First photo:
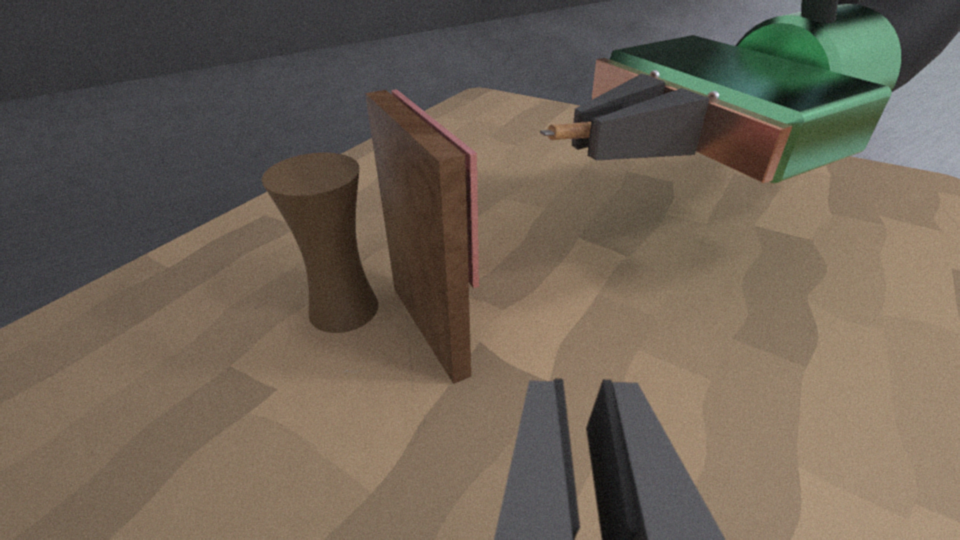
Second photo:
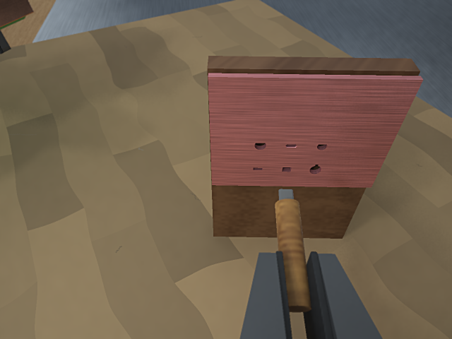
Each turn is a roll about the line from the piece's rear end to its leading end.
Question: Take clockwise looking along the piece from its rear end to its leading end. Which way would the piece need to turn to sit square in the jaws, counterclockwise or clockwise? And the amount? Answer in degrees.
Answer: 0°
